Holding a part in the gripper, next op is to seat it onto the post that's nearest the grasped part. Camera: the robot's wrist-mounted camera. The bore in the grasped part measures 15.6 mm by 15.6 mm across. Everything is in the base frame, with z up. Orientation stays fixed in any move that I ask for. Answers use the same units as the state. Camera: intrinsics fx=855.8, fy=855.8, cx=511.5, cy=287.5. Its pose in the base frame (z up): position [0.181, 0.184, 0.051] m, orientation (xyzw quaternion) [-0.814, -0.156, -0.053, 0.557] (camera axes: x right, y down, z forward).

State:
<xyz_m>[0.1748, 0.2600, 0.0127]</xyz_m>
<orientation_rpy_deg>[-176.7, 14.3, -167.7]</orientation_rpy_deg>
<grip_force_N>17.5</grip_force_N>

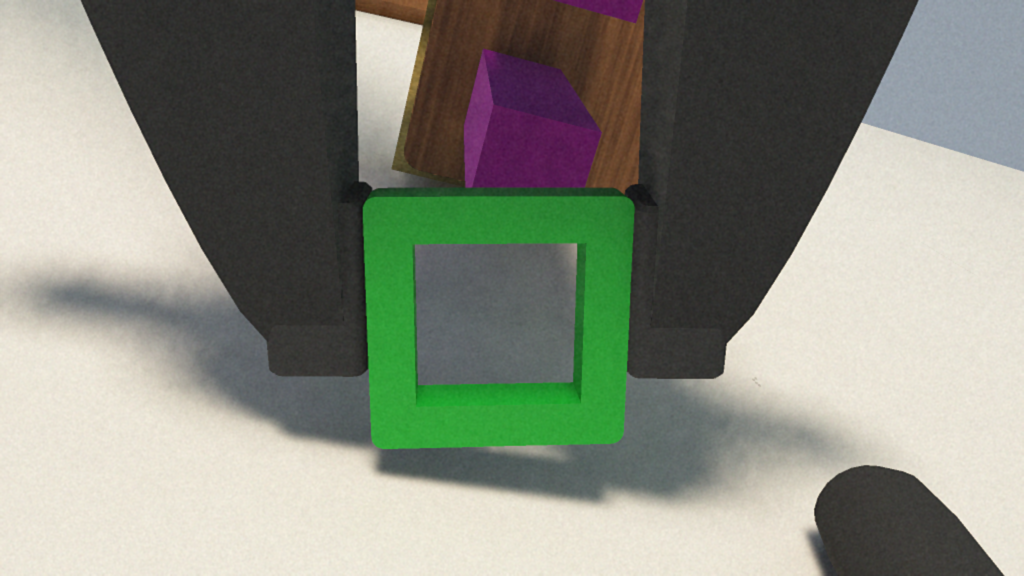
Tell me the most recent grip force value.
17.5 N
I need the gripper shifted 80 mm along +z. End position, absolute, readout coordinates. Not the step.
[0.1748, 0.2600, 0.0927]
